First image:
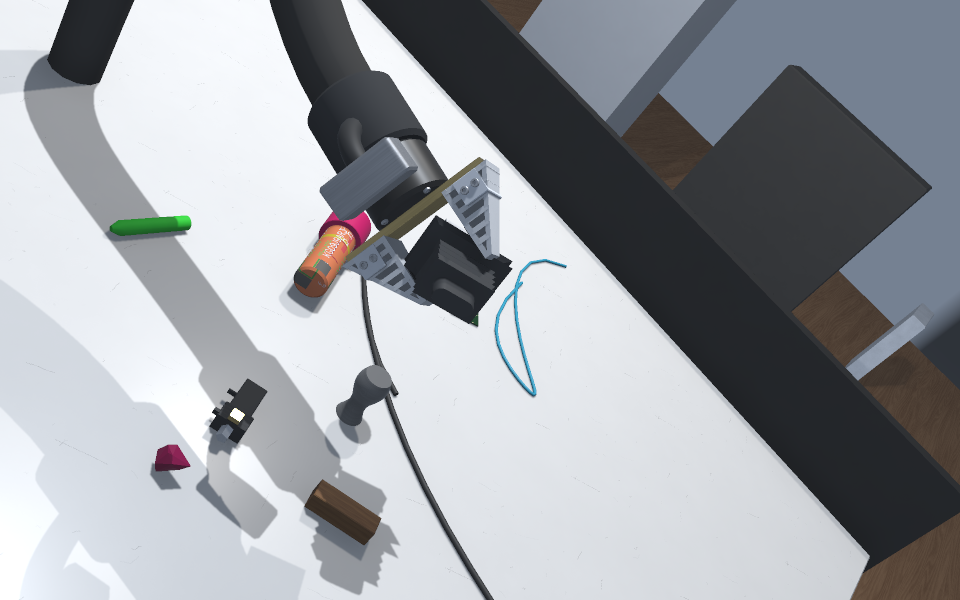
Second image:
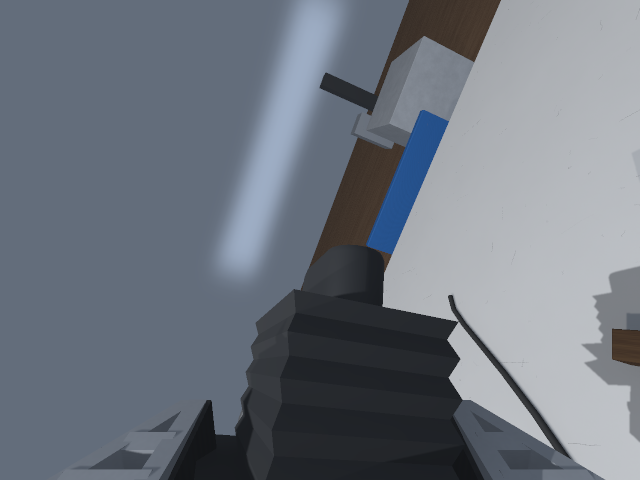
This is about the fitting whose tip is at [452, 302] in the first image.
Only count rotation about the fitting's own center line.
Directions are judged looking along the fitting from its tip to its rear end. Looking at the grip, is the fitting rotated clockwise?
no

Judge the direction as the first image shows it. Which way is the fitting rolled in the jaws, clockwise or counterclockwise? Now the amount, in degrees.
19° counterclockwise
